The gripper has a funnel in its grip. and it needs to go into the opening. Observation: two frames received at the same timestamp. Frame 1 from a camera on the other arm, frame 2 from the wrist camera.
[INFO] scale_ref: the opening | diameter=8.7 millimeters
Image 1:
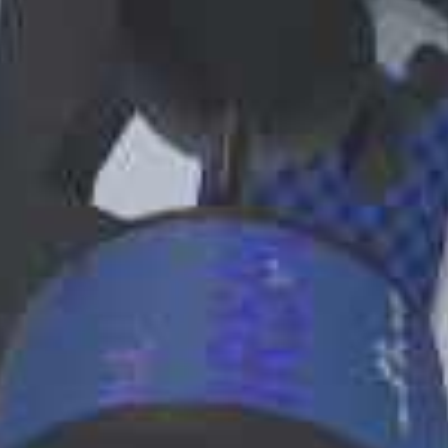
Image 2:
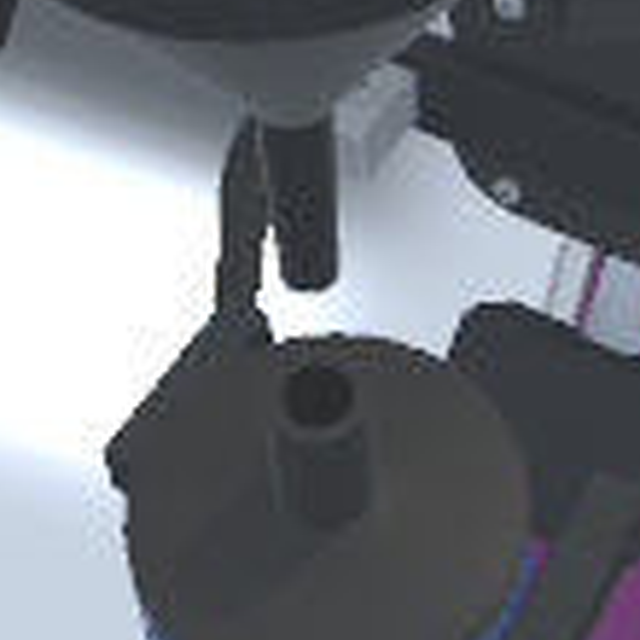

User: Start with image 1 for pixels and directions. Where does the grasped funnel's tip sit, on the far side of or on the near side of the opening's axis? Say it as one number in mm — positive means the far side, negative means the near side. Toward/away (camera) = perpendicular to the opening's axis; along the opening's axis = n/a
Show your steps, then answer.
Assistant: Image 1: tip at (224, 207), opening at (238, 293)
Image 2: tip at (309, 271), opening at (317, 395)
Let g be the gap along the axis, d the offset away from image 1's camera, and s the offset to the right in image 1
s ≈ -3.2 mm
In image 1 it looks 12.3 mm out along the axis: 0.57 g - 0.82 d - 0.01 s = 12.3
In image 2 it looks 0.4 mm across the axis (right is positive): -0.48 d - 0.88 s = 0.4
Solving: g = 28.8 mm, d = 5.0 mm
=> 5.0
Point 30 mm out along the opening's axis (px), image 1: (250, 175)
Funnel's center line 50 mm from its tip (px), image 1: (244, 58)
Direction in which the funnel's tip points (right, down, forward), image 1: [-0.02, 0.69, -0.73]
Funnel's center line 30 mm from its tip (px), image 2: (289, 50)
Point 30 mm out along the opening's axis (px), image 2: (300, 220)
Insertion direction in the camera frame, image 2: [0.02, 0.76, 0.65]
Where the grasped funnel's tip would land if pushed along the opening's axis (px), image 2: (325, 439)
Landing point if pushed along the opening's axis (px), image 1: (209, 322)
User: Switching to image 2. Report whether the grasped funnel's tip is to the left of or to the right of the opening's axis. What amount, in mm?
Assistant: Right, 0.4 mm
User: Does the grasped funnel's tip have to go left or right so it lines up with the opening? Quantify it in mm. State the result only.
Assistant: Left, 0.4 mm
